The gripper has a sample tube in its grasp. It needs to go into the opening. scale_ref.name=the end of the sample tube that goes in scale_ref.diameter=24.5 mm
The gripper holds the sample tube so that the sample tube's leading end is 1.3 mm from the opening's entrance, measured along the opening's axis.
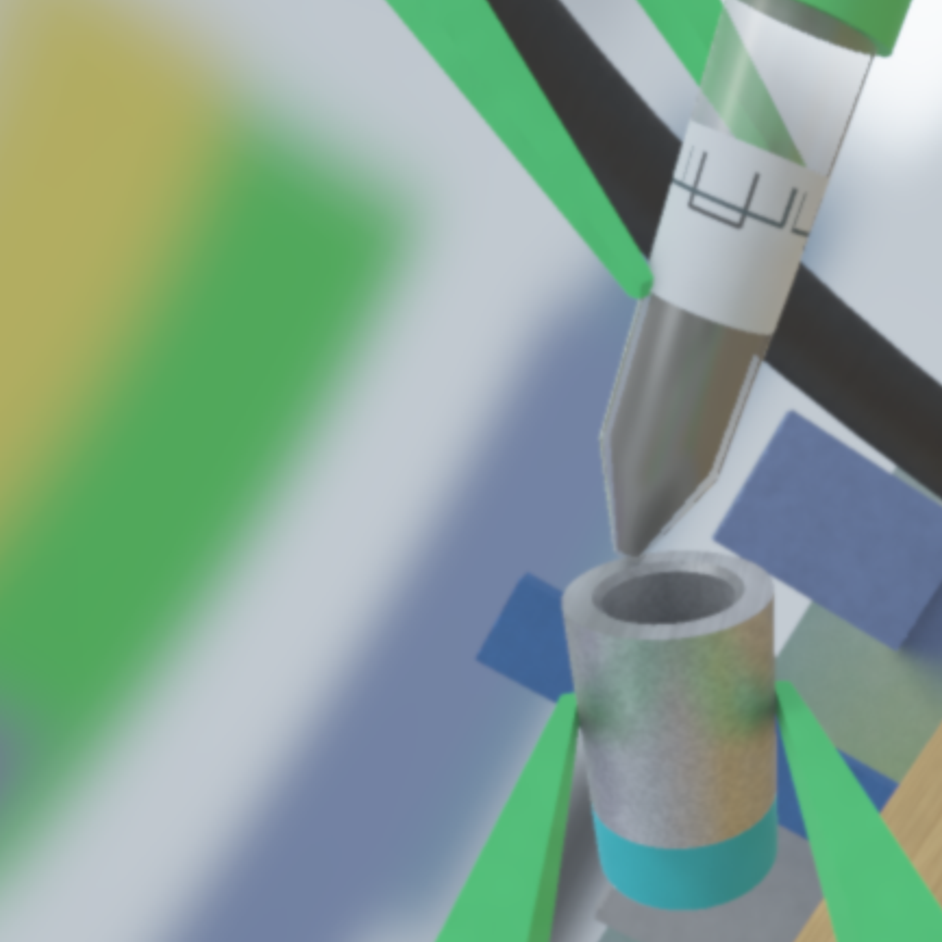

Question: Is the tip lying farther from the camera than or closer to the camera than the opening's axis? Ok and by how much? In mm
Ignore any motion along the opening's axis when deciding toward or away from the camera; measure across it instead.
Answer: Farther, 17.3 mm
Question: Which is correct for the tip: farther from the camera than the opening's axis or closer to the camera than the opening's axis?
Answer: Farther
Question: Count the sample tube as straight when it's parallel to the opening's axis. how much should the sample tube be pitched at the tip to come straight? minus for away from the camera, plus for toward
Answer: +5°
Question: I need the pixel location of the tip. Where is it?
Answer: (628, 553)
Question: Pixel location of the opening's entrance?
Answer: (668, 590)
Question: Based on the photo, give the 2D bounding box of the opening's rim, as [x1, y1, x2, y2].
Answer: [600, 563, 736, 620]
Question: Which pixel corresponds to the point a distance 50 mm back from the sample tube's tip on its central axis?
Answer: (707, 312)
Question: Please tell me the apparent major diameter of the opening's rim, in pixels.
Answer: 136 px
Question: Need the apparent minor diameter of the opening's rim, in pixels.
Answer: 56 px
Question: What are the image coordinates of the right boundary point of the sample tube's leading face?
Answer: (642, 557)
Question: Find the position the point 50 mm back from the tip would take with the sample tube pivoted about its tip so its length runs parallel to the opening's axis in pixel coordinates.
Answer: (601, 294)
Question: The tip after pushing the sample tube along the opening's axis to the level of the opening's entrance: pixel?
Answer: (628, 559)
